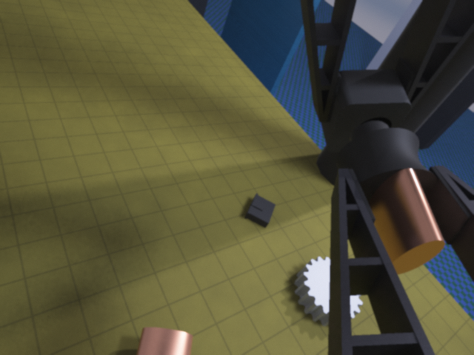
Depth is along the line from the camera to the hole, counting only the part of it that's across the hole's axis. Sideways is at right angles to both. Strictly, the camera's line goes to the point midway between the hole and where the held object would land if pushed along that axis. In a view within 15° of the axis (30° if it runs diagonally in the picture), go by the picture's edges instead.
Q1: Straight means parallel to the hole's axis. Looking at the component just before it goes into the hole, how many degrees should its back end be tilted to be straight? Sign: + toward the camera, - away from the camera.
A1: -2°
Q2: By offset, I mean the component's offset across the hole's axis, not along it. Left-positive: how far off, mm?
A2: 2.2 mm
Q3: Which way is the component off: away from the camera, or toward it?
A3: toward
